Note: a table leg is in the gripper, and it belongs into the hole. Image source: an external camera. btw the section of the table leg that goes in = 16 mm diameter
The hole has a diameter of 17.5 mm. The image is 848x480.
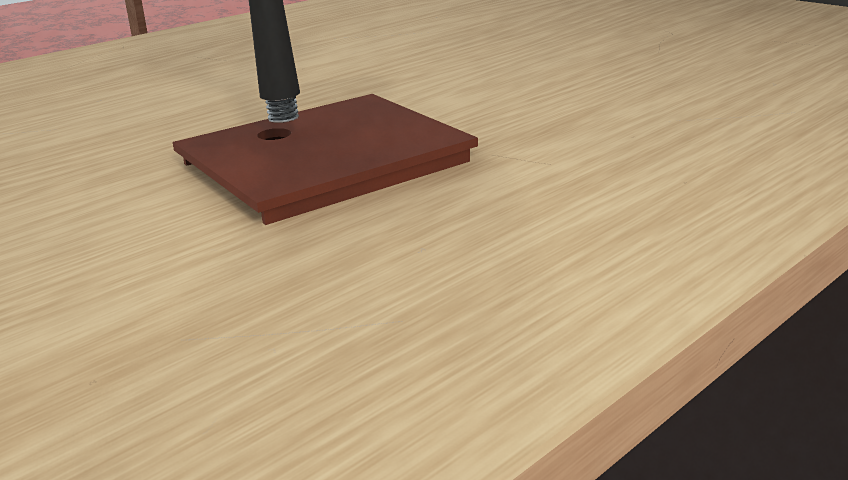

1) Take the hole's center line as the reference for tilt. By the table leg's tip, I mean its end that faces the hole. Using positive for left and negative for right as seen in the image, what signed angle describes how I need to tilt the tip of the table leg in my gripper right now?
2°
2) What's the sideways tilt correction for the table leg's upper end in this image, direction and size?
Right, 2°
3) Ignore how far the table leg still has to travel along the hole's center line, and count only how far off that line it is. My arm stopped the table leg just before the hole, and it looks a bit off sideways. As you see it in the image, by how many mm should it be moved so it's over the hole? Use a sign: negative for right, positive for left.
+5.6 mm
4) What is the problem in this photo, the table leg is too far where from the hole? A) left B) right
B
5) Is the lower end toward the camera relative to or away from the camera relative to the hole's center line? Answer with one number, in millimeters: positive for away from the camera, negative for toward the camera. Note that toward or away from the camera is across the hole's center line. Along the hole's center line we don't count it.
-7.8
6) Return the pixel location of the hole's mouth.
[274, 134]
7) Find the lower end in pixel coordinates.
[283, 118]
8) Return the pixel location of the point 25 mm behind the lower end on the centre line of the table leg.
[276, 69]
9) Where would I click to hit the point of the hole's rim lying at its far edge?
[273, 128]
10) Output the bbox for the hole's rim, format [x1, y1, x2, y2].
[257, 128, 291, 139]
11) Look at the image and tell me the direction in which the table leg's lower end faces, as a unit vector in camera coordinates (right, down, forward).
[0.07, 0.90, 0.43]
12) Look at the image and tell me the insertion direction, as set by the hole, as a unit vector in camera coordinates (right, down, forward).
[0.03, 0.89, 0.45]
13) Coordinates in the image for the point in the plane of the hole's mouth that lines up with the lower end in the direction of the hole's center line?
[285, 138]
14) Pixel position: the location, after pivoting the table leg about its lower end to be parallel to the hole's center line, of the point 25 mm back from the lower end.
[278, 69]
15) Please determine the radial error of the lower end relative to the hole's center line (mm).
9.7
